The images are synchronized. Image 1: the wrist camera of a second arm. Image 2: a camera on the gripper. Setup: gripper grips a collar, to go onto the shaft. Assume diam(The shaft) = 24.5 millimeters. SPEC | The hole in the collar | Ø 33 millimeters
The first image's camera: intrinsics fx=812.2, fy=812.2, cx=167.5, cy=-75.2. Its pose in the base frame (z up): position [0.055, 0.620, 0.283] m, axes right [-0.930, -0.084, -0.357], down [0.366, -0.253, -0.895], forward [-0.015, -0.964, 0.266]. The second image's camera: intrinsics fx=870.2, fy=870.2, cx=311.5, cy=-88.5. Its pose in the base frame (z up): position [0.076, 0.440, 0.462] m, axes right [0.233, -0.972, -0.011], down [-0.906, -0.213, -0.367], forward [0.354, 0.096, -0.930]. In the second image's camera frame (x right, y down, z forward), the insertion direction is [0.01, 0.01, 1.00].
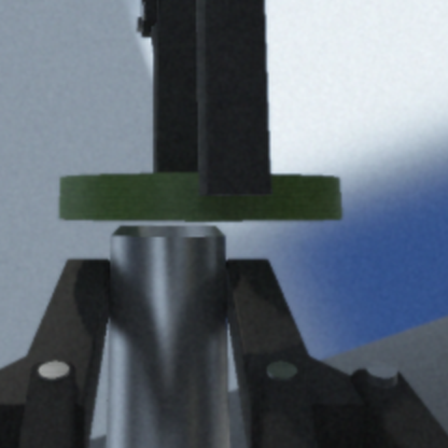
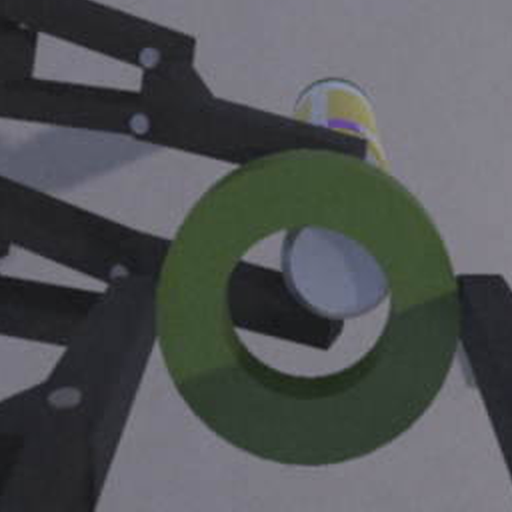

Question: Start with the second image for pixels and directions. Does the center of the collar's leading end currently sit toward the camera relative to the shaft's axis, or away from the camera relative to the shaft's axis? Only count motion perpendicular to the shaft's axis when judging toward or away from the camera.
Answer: Away
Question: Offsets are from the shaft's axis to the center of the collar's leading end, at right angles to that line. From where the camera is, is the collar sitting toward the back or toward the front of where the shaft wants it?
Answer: back
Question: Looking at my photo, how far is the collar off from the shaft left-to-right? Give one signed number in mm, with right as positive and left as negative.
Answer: -7 mm
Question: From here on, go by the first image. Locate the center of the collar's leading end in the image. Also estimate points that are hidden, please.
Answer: x=199, y=219
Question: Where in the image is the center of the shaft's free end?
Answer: x=168, y=225
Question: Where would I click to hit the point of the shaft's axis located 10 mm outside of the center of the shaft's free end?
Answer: x=168, y=176
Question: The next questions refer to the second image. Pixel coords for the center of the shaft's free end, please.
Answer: x=340, y=263
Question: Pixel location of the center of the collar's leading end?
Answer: x=308, y=294
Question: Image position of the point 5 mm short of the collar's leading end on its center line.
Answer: x=307, y=305
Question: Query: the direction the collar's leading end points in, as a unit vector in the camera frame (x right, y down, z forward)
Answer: [0.02, 0.01, 1.00]
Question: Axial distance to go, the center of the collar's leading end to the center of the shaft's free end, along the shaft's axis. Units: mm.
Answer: 1 mm
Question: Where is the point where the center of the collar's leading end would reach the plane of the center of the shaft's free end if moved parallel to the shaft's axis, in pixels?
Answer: x=308, y=291
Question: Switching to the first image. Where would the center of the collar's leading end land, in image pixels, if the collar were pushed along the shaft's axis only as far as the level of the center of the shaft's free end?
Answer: x=199, y=225
